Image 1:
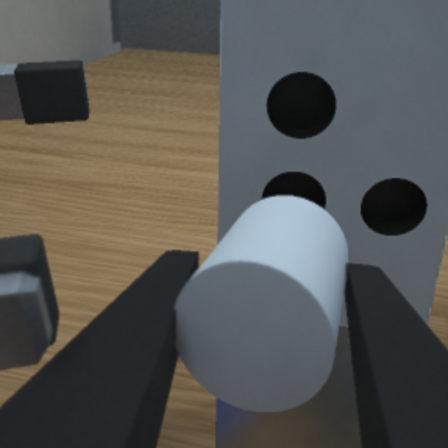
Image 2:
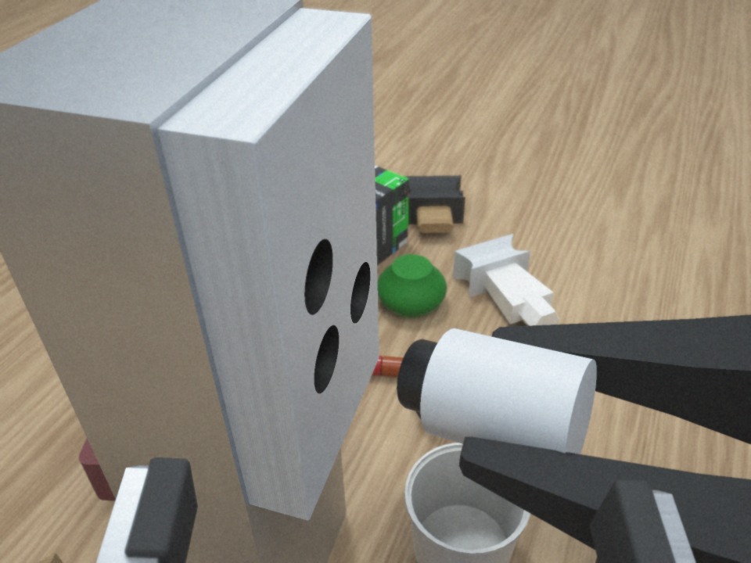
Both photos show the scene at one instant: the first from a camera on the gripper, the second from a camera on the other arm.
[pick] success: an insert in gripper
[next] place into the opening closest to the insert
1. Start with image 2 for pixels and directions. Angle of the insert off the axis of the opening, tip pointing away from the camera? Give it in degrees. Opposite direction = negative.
+13
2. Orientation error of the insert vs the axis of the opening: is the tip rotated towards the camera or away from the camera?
Away
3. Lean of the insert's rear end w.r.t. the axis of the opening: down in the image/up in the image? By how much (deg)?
2° down
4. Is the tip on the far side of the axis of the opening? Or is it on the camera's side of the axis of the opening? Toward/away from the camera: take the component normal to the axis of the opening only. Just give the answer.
Camera's side
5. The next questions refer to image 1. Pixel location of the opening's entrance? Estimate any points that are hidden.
[293, 200]
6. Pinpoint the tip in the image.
[294, 237]
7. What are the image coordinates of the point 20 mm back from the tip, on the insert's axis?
[277, 276]
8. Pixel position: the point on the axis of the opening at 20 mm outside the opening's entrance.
[294, 239]
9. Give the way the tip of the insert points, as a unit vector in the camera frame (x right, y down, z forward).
[0.26, -0.22, 0.94]
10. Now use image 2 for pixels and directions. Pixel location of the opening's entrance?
[327, 359]
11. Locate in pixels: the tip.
[412, 372]
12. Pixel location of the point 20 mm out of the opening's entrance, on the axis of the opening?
[402, 375]
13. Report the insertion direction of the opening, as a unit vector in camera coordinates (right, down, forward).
[-0.95, -0.18, 0.24]
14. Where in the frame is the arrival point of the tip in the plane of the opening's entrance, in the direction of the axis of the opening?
[326, 354]
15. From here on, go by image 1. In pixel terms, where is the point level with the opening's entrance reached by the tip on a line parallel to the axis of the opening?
[293, 194]
